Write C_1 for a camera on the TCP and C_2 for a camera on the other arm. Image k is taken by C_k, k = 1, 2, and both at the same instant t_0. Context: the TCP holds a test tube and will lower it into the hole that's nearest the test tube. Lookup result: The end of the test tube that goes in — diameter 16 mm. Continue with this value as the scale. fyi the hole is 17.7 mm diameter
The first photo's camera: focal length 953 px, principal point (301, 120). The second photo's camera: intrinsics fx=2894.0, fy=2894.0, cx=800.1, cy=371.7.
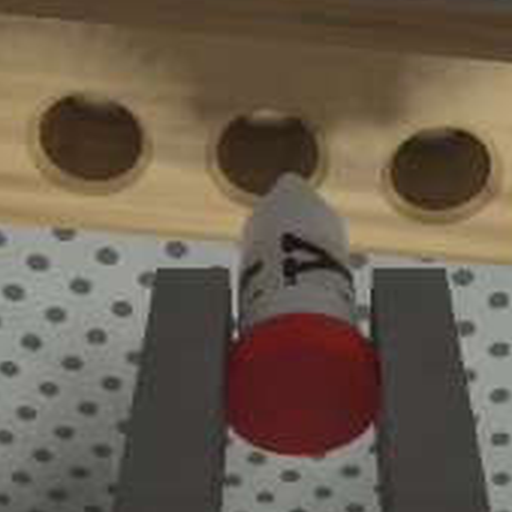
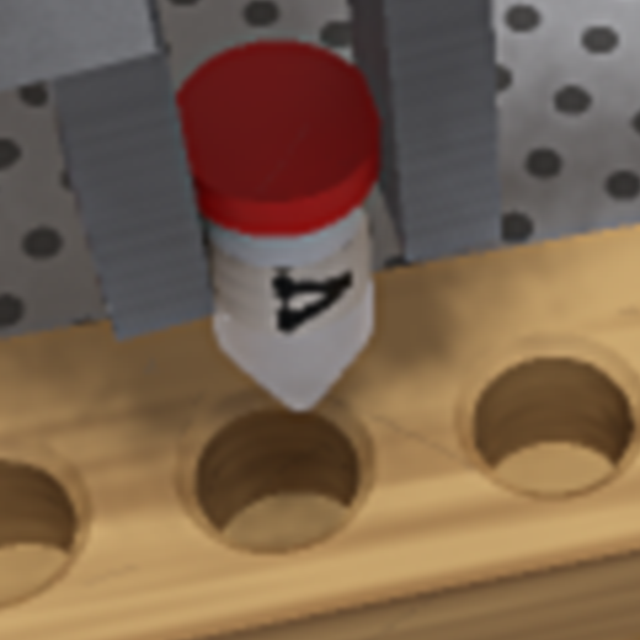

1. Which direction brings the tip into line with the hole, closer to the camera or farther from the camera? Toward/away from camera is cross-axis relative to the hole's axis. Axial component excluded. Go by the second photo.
closer

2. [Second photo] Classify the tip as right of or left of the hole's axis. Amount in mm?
3.9 mm right

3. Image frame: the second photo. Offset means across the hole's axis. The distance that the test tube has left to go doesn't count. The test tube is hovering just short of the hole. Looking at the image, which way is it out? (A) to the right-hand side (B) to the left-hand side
A

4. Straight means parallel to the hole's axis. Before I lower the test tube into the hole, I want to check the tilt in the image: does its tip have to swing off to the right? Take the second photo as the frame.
Yes

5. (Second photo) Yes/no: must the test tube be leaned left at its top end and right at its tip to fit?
yes

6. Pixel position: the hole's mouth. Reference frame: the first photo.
(267, 160)

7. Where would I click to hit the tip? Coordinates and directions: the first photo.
(291, 183)

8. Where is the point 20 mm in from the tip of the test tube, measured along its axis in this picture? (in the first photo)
(295, 263)

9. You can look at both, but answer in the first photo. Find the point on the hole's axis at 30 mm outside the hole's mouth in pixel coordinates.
(261, 276)

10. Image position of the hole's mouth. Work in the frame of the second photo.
(275, 467)

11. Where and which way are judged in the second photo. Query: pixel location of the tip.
(301, 394)

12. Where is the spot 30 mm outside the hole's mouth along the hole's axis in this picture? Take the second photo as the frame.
(247, 309)

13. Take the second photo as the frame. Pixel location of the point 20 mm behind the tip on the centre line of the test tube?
(290, 283)

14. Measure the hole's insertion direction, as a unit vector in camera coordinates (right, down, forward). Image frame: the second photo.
[-0.06, 0.55, 0.84]

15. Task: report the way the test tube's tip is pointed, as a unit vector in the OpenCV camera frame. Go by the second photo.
[-0.09, 0.56, 0.83]

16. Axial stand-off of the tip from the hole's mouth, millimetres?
9.6 mm

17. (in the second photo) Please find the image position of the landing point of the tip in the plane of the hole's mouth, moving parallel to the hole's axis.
(308, 442)

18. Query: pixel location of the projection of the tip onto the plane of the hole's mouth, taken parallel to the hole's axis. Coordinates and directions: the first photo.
(291, 151)

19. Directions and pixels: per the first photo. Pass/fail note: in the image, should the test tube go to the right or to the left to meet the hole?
To the left
